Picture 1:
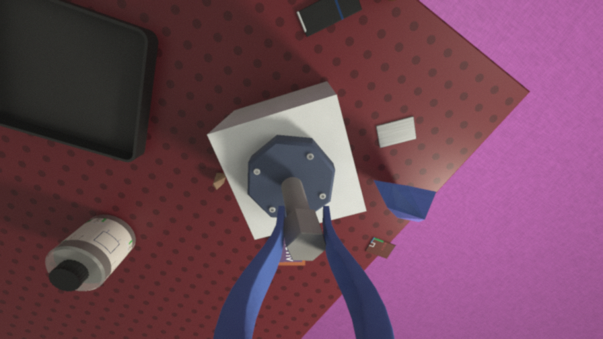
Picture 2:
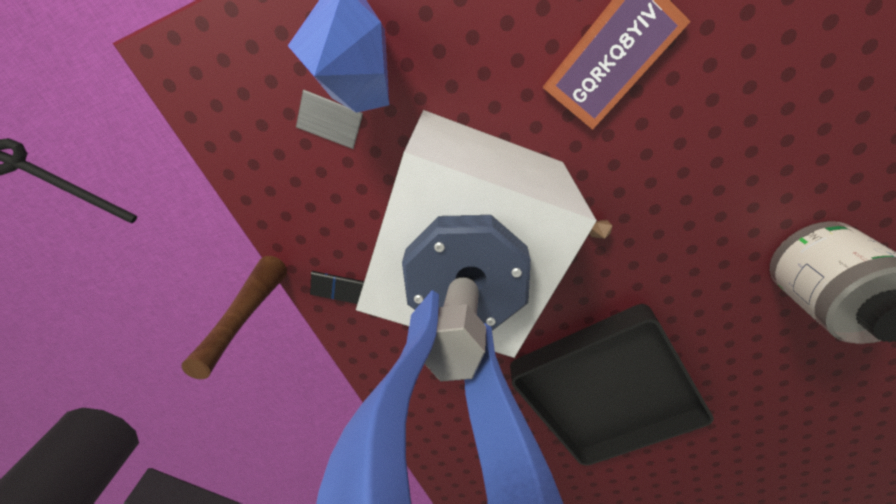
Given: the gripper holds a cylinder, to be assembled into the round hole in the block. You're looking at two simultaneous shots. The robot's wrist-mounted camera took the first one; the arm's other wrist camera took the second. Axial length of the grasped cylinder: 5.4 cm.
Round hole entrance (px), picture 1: (291, 188)
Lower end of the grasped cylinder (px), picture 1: (291, 185)
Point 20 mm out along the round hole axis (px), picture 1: (289, 203)
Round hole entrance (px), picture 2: (470, 279)
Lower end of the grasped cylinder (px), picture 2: (463, 292)
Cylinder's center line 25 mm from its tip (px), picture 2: (458, 316)
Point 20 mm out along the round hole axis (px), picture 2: (470, 306)
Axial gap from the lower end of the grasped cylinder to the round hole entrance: 5.2 mm
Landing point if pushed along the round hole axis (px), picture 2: (463, 285)
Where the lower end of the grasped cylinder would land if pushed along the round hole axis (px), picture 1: (292, 182)

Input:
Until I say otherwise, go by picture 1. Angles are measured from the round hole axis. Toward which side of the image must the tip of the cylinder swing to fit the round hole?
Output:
Right

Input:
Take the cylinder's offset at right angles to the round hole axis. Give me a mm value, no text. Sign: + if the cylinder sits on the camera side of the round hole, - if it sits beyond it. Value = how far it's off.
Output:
4.9

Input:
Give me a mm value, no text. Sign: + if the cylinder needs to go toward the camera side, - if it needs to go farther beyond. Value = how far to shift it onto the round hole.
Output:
-4.9

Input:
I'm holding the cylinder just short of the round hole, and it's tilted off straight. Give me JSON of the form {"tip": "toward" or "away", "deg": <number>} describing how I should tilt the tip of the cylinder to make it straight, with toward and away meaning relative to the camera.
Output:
{"tip": "away", "deg": 8}

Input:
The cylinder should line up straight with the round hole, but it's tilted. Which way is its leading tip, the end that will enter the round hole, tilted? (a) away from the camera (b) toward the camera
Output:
b
